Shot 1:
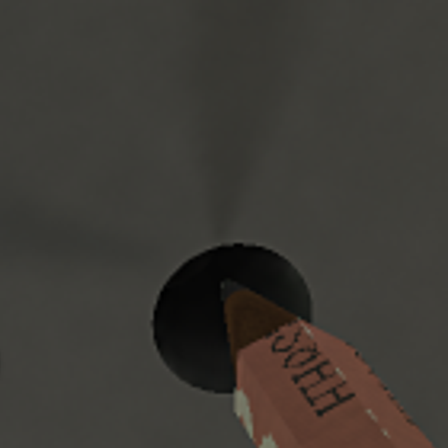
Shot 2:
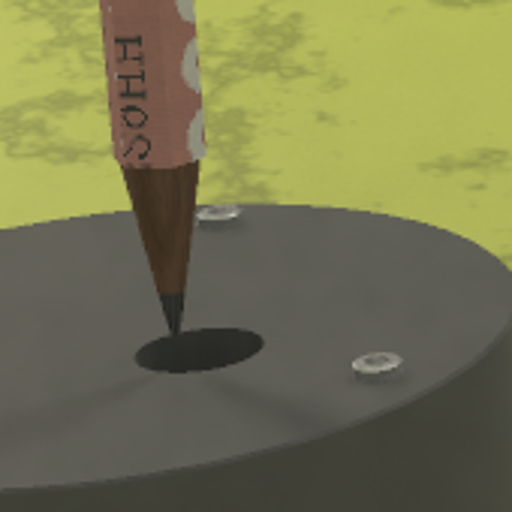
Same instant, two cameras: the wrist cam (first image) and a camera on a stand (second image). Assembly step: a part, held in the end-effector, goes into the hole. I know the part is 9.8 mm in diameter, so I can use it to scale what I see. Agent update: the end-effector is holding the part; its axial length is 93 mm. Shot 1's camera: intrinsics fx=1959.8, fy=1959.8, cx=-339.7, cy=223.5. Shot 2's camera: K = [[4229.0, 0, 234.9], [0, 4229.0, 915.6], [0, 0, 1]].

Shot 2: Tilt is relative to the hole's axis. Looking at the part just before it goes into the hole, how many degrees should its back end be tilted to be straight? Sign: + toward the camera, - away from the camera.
+2°
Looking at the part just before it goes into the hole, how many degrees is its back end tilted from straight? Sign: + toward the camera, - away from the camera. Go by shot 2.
-2°
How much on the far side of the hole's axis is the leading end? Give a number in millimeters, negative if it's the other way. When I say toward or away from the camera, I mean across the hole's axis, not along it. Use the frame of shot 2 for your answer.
-4.2
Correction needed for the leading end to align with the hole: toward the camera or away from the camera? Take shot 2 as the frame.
Away
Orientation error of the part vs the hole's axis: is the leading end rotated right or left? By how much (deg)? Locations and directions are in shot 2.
Left, 3°
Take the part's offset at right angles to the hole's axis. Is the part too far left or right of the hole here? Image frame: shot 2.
left
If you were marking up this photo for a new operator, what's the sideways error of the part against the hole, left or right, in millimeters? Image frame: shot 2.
Left, 2.2 mm
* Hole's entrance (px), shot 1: (232, 319)
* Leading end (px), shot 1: (227, 284)
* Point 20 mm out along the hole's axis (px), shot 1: (305, 410)
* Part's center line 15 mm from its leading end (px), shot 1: (279, 359)
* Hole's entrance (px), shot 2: (199, 350)
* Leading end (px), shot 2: (175, 333)
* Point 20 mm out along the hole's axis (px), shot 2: (174, 164)
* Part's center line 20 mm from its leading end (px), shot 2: (158, 142)
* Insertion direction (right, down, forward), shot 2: [0.12, 0.89, 0.44]
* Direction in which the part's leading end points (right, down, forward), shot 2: [0.08, 0.91, 0.41]
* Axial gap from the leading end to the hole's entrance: 3.5 mm
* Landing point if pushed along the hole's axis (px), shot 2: (179, 365)
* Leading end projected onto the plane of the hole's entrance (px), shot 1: (215, 271)
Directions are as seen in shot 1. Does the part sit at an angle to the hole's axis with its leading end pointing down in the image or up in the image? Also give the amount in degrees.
Up, 3°
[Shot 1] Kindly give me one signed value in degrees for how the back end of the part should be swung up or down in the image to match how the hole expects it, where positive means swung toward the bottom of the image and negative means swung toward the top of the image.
-3°
